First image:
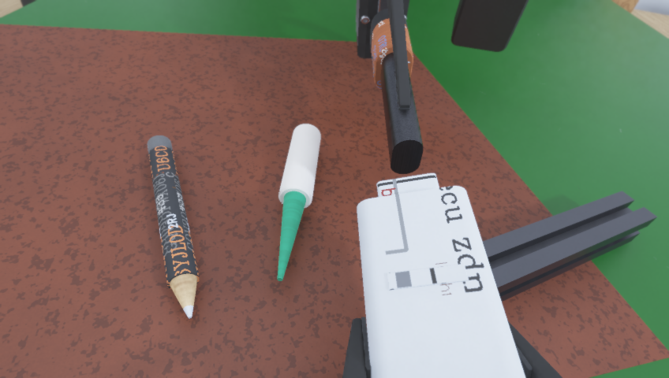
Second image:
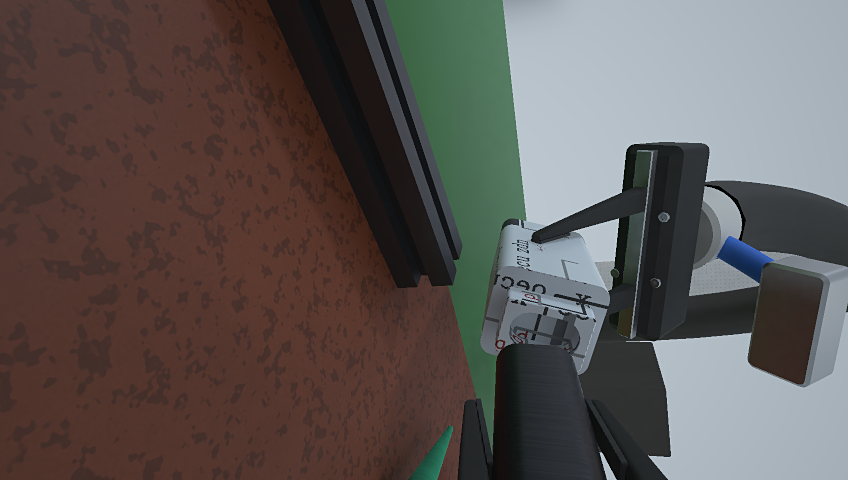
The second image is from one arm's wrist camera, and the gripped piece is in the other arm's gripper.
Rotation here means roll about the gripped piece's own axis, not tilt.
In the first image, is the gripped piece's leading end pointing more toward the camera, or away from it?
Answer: Away
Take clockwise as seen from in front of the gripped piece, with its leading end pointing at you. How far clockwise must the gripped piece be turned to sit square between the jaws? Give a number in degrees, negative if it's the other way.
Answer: -11
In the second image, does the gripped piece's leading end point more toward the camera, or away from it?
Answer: Toward
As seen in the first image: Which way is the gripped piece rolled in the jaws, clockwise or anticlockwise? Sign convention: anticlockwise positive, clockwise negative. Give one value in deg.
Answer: 11
